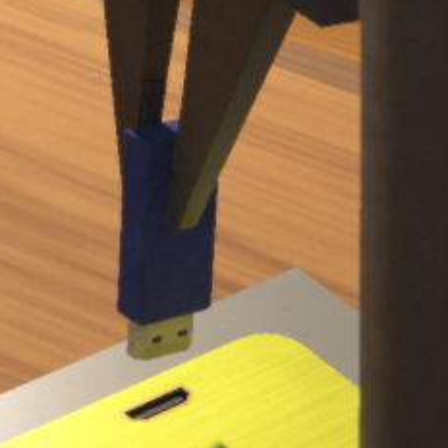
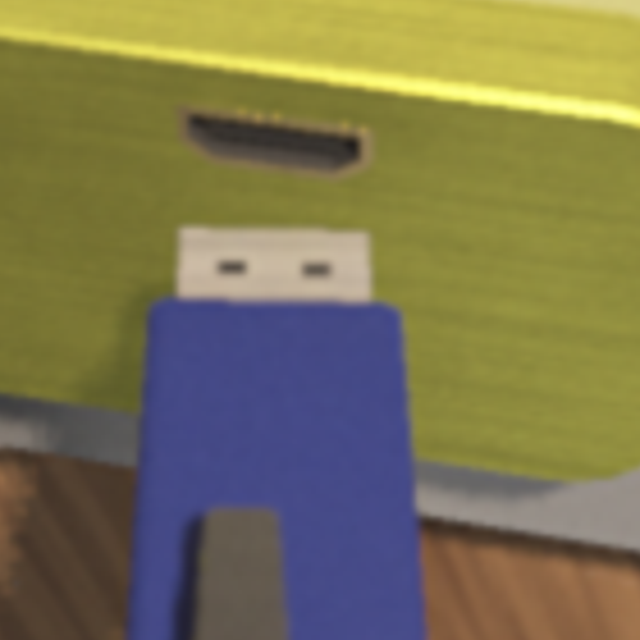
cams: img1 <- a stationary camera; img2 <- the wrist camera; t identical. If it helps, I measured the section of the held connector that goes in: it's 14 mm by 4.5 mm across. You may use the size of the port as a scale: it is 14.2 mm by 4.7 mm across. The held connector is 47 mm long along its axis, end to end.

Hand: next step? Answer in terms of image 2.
Swing the held connector's rear end 9 degrees to the left and 8 degrees further from the camera, pivoting on its tip. Shift the held connector 1.7 mm to the left and 1.5 mm further from the camera. Then slide it straight in.
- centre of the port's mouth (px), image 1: (159, 405)
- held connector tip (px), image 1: (162, 351)
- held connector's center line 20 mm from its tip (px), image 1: (166, 259)
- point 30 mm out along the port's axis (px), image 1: (155, 283)
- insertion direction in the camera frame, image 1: [-0.06, 0.81, 0.59]
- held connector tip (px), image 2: (273, 250)
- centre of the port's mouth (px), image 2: (273, 144)
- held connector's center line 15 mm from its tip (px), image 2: (274, 401)
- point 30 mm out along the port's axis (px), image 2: (203, 457)
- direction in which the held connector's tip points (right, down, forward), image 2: [0.03, -0.56, 0.83]
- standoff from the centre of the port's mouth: 11.8 mm
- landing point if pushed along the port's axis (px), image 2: (297, 137)
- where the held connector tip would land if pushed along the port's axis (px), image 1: (163, 398)
